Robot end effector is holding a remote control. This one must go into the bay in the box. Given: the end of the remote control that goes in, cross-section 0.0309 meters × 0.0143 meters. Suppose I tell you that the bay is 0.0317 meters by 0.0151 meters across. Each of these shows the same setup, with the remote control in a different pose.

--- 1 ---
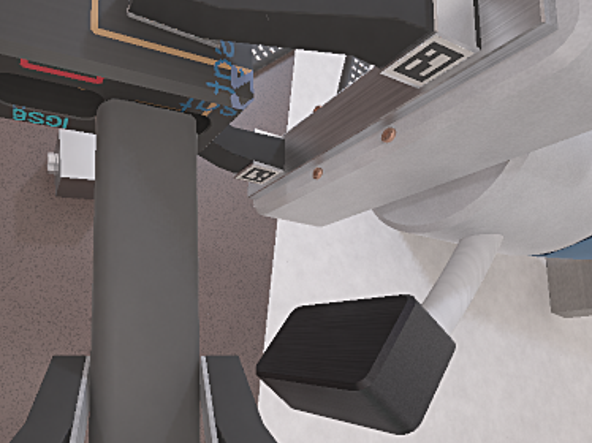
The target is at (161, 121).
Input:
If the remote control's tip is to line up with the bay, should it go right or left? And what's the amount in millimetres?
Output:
4.6 mm right

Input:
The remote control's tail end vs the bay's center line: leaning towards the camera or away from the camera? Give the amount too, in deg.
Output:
0 deg

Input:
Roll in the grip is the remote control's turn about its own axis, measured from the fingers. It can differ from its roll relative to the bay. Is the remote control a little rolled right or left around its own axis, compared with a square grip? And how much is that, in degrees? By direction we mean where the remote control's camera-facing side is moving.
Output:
20 deg right

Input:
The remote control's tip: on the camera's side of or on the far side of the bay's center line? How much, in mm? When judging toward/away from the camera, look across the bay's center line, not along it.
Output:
5.1 mm to the camera's side

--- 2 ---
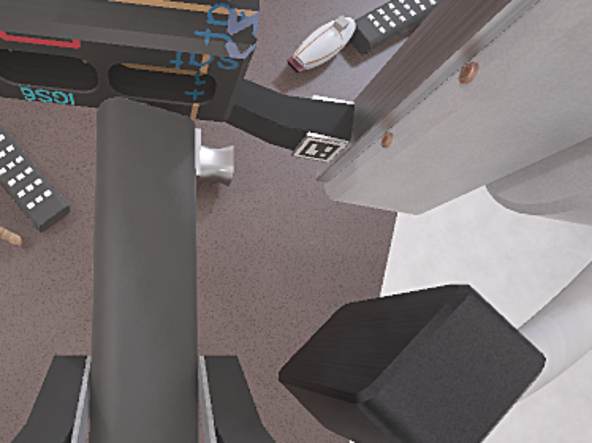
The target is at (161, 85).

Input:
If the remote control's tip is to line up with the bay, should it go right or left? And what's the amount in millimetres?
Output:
3.2 mm right

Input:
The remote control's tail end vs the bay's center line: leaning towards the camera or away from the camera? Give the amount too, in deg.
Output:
0 deg

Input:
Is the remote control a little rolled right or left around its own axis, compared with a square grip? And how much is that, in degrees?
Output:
27 deg right

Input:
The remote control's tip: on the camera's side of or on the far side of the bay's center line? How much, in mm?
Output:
5.5 mm to the far side

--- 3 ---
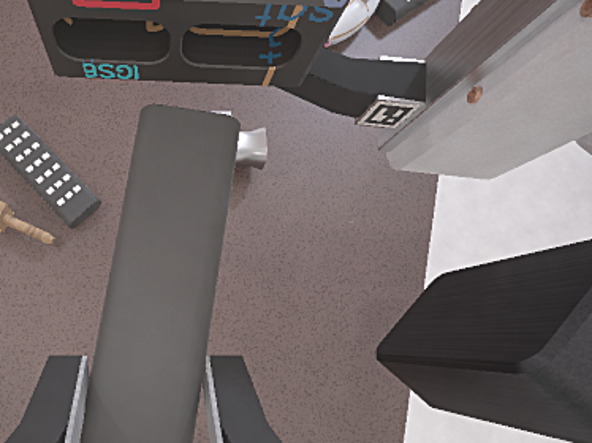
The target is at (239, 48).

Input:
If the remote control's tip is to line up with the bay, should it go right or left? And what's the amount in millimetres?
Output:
13.7 mm right

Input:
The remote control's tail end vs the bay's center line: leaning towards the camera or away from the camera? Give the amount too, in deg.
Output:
1 deg towards

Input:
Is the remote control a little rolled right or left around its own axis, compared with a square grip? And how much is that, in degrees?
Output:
1 deg left

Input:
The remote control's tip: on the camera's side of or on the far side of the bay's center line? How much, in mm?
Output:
12.9 mm to the far side

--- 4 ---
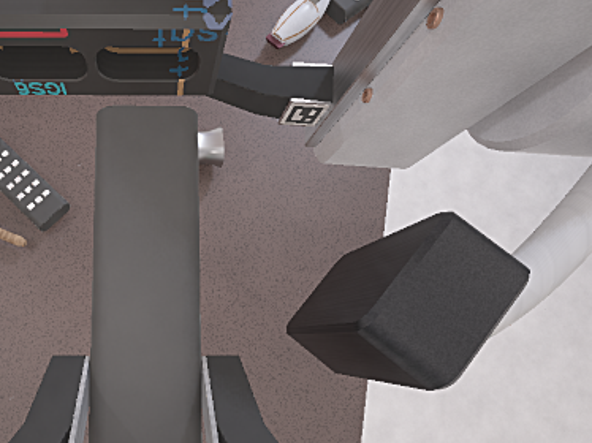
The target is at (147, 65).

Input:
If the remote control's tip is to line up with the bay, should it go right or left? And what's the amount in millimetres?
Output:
0.0 mm

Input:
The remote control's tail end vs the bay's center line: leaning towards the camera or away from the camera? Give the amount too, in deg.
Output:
0 deg

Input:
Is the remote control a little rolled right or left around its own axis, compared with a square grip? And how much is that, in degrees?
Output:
0 deg

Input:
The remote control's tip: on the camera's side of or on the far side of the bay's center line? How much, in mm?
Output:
0.0 mm

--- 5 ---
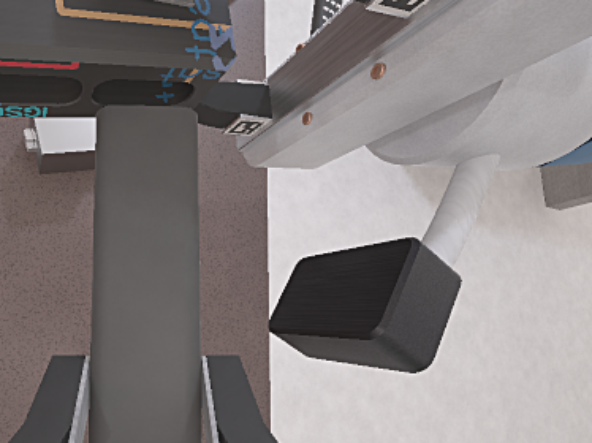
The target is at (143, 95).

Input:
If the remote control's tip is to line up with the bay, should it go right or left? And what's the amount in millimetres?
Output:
0.1 mm right

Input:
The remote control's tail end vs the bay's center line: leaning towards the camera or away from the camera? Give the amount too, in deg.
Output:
7 deg towards

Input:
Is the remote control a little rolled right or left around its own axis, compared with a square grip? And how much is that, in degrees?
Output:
1 deg right

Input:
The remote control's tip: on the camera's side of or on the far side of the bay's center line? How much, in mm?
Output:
0.0 mm

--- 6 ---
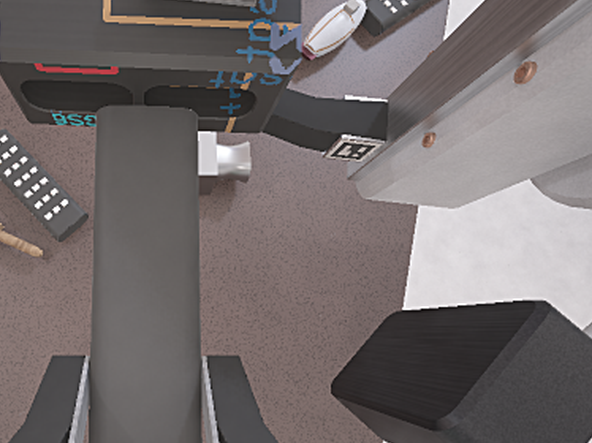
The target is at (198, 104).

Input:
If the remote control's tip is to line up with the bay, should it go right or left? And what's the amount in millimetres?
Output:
15.2 mm right

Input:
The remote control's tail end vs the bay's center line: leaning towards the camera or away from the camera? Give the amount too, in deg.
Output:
1 deg towards

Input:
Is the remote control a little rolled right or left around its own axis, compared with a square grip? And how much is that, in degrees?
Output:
3 deg right

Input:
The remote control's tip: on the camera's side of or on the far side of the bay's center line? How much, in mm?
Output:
6.9 mm to the far side

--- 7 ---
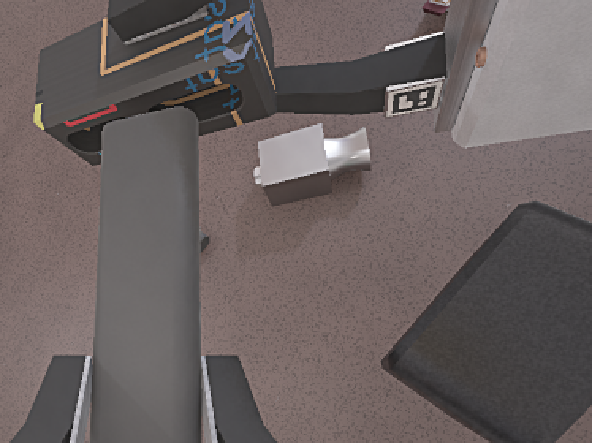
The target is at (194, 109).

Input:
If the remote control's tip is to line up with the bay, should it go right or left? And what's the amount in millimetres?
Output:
14.4 mm right

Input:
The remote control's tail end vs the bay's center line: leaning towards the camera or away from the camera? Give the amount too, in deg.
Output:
0 deg

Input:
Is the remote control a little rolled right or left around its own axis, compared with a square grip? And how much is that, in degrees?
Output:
21 deg left

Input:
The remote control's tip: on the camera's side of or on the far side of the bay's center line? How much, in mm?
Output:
4.0 mm to the camera's side

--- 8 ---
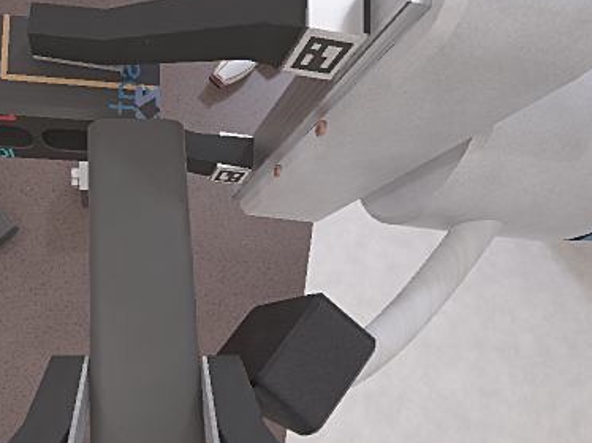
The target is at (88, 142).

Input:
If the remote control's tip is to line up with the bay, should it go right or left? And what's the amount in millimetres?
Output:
16.1 mm left

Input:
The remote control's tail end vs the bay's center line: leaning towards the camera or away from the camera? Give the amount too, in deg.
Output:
6 deg towards

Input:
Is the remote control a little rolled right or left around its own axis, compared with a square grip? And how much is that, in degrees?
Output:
4 deg right

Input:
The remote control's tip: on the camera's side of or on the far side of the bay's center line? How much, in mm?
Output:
13.4 mm to the camera's side
